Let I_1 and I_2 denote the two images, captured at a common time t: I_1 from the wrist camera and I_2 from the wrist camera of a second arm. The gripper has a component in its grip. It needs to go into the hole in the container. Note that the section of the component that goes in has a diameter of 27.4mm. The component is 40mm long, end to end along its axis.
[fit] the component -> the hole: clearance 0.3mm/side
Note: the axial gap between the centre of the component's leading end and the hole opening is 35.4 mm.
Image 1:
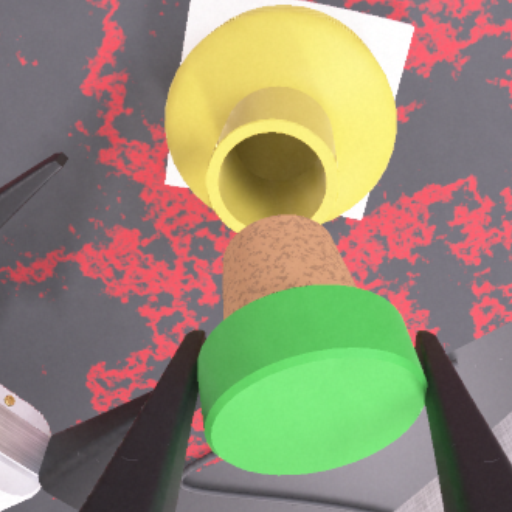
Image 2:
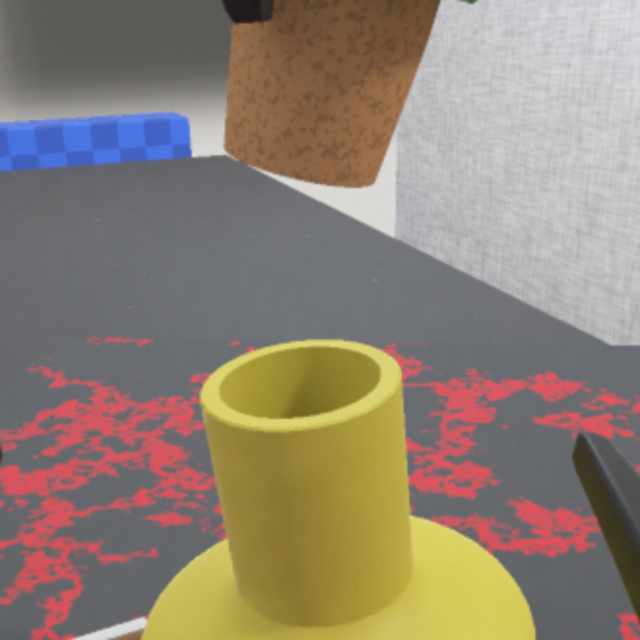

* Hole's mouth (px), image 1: (272, 183)
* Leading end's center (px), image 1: (279, 258)
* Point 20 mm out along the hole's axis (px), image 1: (268, 215)
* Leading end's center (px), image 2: (299, 163)
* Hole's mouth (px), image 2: (299, 379)
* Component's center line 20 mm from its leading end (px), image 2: (332, 17)
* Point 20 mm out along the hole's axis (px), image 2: (284, 266)
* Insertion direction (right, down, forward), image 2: [0.13, 0.86, 0.49]
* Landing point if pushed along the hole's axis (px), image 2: (323, 375)
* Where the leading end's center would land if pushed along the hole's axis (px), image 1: (284, 194)
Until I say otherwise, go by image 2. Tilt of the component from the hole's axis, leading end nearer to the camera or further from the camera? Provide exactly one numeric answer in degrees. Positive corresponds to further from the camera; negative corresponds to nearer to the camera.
+1
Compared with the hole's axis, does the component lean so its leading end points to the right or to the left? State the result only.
Left
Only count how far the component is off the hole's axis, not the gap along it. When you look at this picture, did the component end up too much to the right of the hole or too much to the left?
right
